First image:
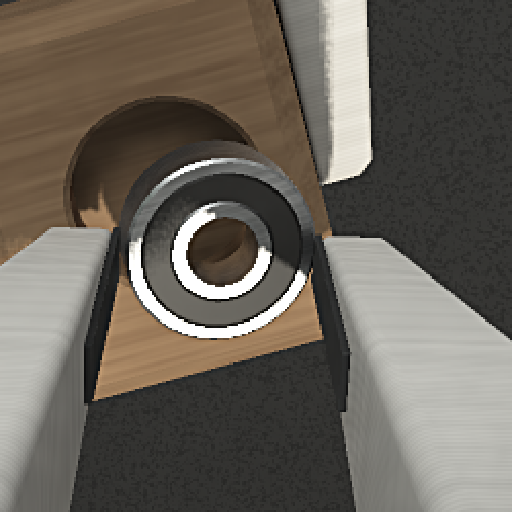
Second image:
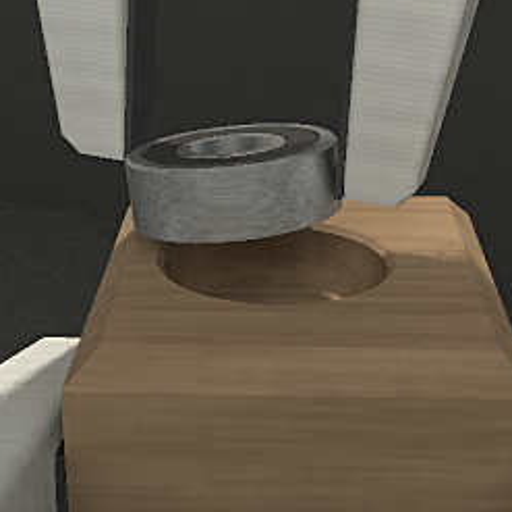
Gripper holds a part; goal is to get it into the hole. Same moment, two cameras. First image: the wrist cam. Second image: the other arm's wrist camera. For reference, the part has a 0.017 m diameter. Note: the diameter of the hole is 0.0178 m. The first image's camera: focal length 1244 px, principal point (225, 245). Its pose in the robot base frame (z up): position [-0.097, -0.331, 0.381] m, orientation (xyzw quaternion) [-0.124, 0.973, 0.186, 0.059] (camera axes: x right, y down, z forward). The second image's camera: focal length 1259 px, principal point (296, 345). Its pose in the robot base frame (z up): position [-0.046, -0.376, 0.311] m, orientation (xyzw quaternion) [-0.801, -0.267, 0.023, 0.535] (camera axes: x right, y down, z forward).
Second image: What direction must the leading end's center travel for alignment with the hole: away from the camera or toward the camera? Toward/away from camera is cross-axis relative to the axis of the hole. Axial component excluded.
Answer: Toward

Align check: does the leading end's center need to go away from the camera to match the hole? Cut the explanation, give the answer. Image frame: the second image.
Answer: No

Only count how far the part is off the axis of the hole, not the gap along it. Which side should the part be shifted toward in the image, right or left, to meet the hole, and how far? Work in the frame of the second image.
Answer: Right, 3 mm

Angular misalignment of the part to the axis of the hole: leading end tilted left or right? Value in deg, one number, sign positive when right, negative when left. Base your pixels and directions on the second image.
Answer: 6.4

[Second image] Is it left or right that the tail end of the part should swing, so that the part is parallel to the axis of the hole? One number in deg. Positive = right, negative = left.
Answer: 6.4

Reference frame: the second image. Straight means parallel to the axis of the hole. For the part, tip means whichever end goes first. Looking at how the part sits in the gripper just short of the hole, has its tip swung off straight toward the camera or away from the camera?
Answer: Its tip has swung 4.6° toward the camera.

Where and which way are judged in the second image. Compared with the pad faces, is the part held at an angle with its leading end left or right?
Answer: Right
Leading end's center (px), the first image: (210, 230)
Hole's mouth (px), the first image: (166, 197)
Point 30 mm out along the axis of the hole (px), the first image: (176, 318)
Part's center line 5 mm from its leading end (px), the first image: (221, 249)
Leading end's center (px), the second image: (238, 212)
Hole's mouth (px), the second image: (275, 258)
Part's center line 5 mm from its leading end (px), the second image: (231, 152)
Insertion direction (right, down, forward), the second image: [-0.02, 0.91, 0.42]
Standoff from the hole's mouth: 3 mm
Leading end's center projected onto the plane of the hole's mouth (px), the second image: (238, 242)
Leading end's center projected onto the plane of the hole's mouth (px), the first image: (209, 222)
